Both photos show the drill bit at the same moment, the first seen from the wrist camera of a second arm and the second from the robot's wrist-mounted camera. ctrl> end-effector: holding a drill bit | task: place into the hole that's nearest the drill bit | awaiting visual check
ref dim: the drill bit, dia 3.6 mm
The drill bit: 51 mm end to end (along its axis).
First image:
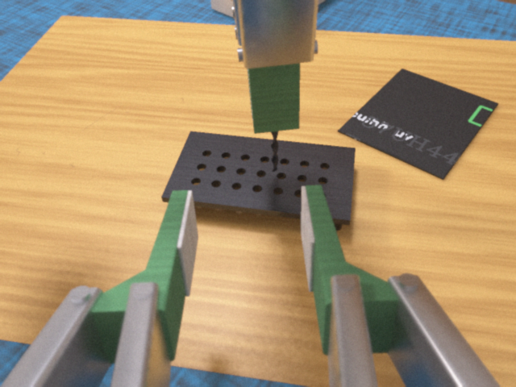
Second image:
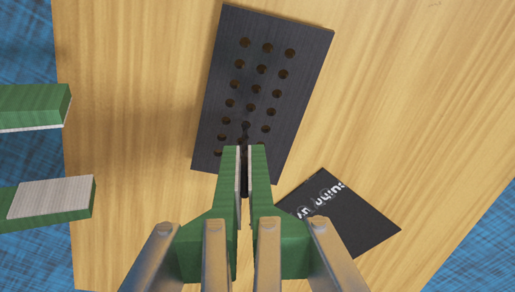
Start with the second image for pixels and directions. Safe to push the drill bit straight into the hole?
No. Move the drill bit 3.3 mm to the far side. Then push it straight in.

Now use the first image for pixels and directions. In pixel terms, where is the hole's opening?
x=281, y=176

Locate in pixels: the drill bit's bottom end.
x=274, y=169

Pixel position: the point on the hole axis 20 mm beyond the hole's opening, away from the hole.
x=281, y=146

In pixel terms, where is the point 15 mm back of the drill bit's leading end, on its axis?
x=274, y=147

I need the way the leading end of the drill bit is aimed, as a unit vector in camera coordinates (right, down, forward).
[0.02, 0.68, 0.73]

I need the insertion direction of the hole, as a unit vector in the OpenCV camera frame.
[0.02, 0.68, 0.73]

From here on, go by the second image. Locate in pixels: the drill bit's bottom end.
x=245, y=124

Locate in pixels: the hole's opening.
x=245, y=124

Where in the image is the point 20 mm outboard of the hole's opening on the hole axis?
x=245, y=148

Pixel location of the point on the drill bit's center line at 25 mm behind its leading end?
x=245, y=154

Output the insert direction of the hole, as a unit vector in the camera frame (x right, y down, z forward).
[-0.02, -0.58, 0.81]

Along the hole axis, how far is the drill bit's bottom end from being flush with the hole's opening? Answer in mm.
4.6 mm

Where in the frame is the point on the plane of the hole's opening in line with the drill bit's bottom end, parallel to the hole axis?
x=245, y=119

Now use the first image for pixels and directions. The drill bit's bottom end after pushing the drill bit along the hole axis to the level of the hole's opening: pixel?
x=274, y=176

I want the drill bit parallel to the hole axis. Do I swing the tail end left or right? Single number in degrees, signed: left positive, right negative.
0
